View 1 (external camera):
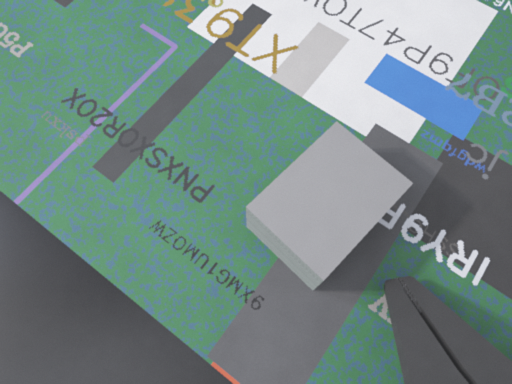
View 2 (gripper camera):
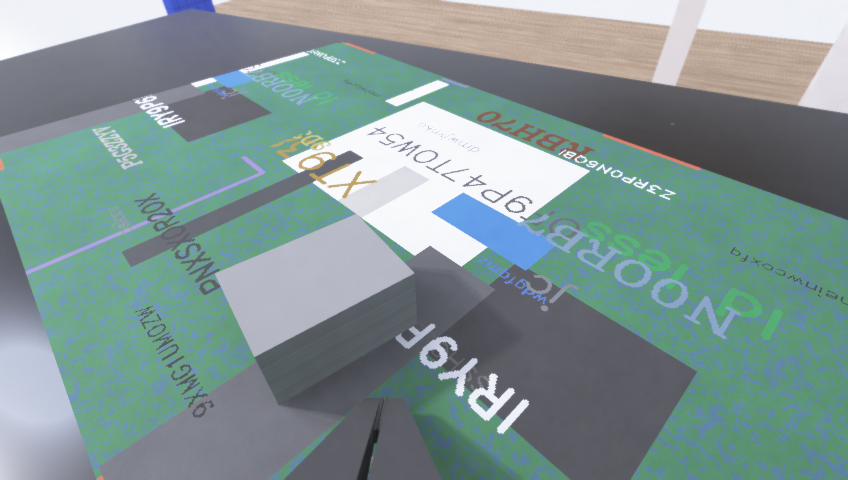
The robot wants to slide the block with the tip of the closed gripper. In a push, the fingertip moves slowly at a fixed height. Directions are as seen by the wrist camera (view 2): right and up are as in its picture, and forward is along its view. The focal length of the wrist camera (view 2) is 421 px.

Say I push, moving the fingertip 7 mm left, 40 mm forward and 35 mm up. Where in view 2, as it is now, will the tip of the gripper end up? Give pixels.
(377, 286)

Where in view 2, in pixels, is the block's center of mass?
(321, 300)

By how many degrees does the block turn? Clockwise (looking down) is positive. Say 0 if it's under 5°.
-37

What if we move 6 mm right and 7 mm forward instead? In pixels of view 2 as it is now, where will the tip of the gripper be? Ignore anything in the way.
(403, 395)

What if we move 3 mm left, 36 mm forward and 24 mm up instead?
(386, 314)

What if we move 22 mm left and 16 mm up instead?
(319, 354)

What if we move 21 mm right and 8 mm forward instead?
(445, 393)

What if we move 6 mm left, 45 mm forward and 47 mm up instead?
(379, 258)
